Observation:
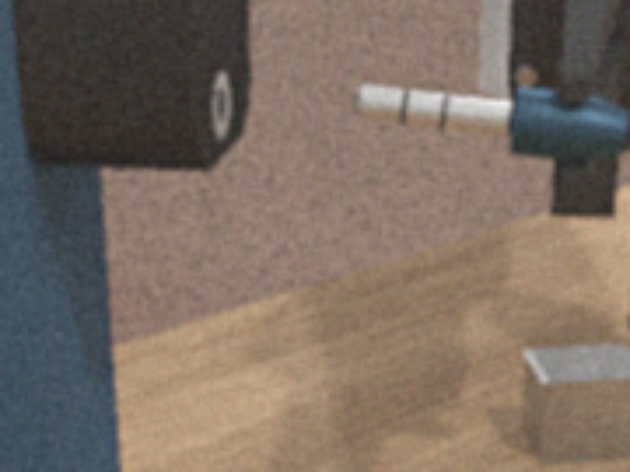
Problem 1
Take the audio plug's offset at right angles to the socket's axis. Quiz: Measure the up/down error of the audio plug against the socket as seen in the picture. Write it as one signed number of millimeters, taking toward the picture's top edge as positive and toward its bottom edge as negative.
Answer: +1 mm
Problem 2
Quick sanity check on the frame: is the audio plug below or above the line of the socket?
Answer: Above
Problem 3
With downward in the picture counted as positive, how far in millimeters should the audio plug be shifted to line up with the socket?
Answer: +1 mm
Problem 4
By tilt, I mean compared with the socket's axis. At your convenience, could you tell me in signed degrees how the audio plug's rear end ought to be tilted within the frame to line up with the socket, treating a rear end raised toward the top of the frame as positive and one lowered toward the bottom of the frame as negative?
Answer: +5°
